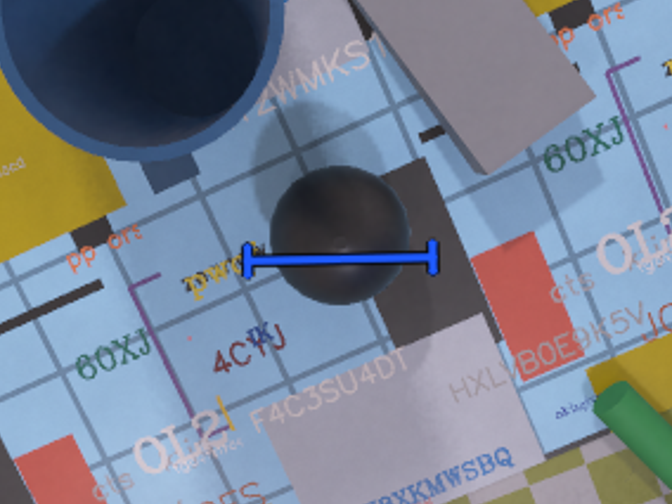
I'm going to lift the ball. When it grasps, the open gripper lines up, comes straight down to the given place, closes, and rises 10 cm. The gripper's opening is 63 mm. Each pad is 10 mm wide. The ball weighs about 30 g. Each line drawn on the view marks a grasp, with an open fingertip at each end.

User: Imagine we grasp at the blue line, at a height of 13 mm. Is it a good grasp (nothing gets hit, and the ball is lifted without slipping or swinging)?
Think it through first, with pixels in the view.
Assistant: Open fingertips: (247, 261) and (432, 257)
Way in: clear.
The fingers overlap it by 32 mm from their tips.
Width at the pads: 45 mm
Once gripped, the pads press on it about 10° from head-on.
Weight: about 30 g
Center of mass: (339, 235), 9 mm horizontally from the middle of where it's gripped
The pads can hold that.
Answer: Yes
